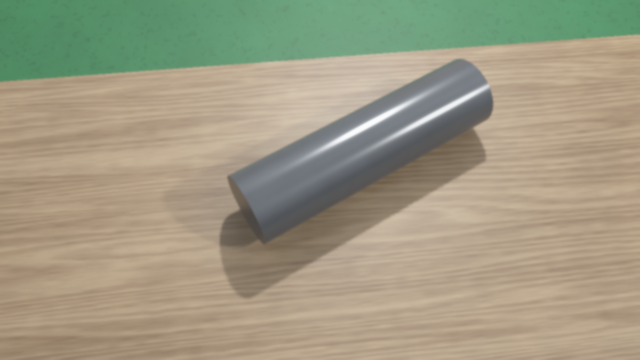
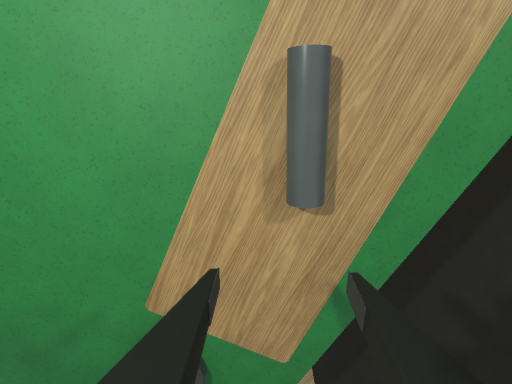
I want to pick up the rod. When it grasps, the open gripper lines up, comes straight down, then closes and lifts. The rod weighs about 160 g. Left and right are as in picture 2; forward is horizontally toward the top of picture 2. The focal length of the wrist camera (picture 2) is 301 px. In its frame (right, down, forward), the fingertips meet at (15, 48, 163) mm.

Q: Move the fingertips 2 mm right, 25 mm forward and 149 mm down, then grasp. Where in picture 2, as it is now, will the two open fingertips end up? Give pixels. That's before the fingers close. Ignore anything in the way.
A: (243, 169) and (313, 170)

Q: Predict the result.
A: A finger hits the rod on the way in.

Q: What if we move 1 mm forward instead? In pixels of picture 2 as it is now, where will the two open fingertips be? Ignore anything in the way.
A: (219, 277) and (347, 280)

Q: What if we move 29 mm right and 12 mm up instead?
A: (273, 292) and (412, 296)

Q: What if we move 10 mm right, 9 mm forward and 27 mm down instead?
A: (241, 240) and (353, 243)

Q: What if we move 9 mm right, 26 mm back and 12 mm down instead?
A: (239, 304) and (353, 307)

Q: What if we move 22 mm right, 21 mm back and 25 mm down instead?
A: (260, 284) and (368, 287)

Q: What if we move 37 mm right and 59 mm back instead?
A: (284, 364) and (400, 368)

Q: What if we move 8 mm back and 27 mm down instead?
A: (226, 265) and (335, 268)
